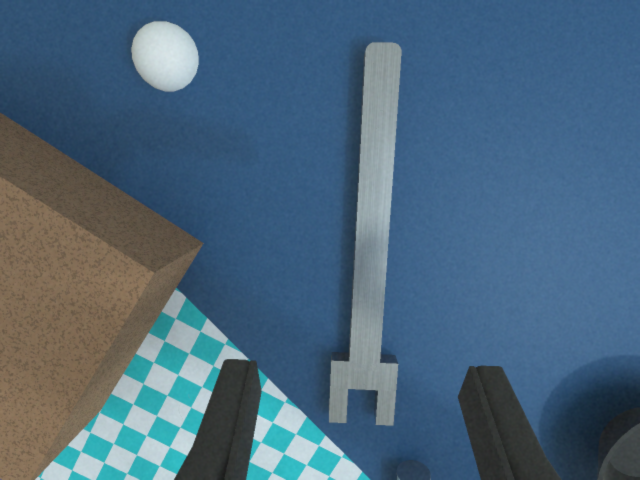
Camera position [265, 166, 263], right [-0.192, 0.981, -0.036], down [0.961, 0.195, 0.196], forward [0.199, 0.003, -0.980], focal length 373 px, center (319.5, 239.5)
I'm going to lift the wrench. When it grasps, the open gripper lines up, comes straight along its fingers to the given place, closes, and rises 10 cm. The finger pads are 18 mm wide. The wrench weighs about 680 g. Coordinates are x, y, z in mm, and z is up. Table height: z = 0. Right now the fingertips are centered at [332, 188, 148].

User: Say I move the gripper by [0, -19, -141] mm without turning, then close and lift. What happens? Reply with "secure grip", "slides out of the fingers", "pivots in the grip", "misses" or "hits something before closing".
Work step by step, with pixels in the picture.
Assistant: Open fingertips: [271, 260] and [367, 261]
Their height above the table: 7 mm
Way in: a finger hits the wrench at [381, 280].
Answer: hits something before closing
